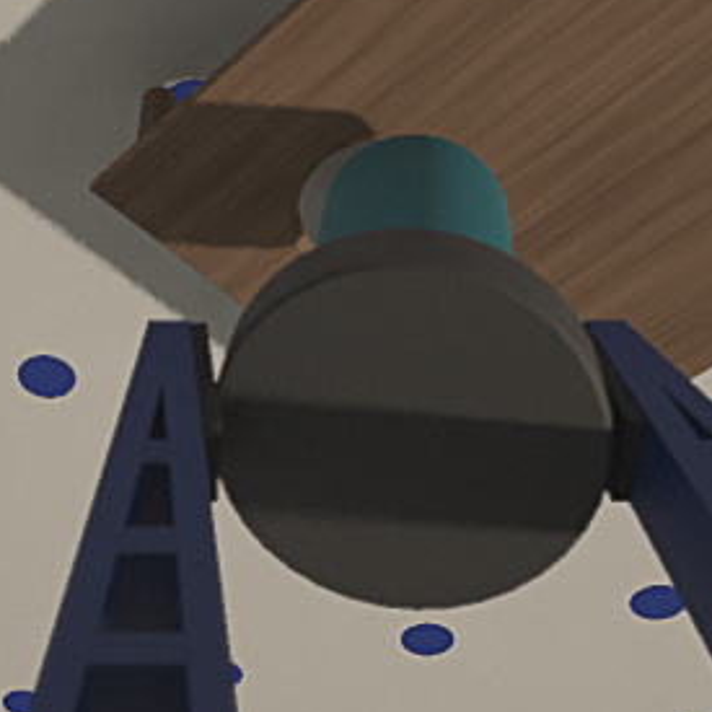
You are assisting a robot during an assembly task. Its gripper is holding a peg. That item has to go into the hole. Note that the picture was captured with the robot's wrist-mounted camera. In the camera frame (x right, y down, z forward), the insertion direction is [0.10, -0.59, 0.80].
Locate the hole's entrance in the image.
[384, 213]
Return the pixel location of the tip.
[414, 216]
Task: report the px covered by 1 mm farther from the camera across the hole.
6.3
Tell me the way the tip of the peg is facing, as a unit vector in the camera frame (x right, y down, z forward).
[0.22, -0.33, 0.92]
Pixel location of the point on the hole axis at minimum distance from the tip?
[389, 260]
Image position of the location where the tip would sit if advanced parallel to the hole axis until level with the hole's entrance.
[408, 170]
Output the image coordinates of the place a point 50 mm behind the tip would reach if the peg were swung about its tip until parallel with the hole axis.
[457, 549]
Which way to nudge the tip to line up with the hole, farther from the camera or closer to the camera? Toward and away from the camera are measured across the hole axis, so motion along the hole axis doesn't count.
farther
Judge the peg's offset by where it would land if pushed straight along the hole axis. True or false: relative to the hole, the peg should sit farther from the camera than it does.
True
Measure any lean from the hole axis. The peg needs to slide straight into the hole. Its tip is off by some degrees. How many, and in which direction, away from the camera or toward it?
17 degrees, away from the camera.
